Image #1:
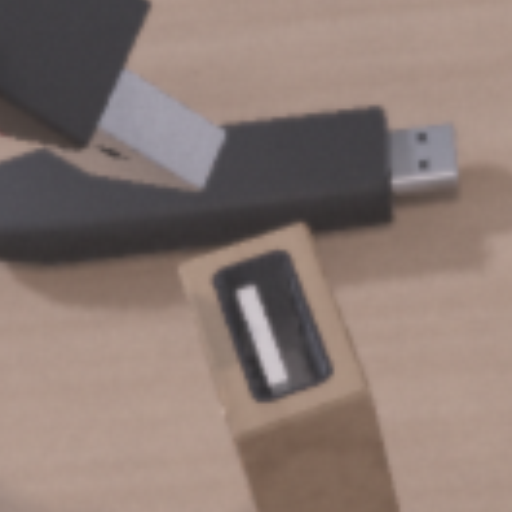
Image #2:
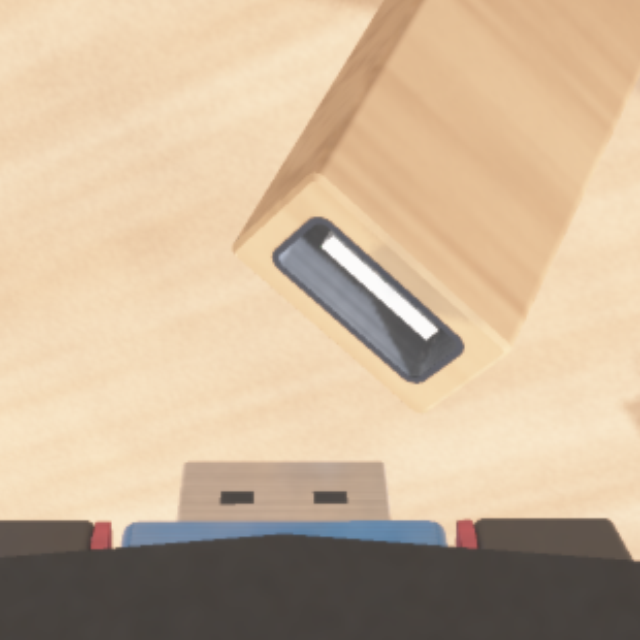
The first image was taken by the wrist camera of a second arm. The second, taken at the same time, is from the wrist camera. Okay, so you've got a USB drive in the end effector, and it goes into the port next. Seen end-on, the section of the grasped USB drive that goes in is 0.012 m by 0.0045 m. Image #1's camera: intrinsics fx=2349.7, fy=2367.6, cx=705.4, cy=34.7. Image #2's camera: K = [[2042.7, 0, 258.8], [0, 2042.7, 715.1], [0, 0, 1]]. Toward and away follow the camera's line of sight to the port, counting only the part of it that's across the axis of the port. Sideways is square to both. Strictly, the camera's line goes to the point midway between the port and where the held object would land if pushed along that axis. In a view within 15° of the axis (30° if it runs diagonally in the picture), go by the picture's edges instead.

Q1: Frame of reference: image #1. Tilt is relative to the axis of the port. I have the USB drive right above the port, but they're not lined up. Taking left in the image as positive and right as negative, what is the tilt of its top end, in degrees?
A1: 31°
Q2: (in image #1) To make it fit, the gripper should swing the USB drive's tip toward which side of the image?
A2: Left
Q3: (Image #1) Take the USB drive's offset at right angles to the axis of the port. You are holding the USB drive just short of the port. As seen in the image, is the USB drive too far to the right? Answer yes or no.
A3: No
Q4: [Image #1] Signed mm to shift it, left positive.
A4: -4.2 mm
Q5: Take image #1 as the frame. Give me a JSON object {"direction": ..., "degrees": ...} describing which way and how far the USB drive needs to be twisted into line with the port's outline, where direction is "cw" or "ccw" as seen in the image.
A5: {"direction": "cw", "degrees": 41}
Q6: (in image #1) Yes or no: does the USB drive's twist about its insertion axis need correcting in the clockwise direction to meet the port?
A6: Yes
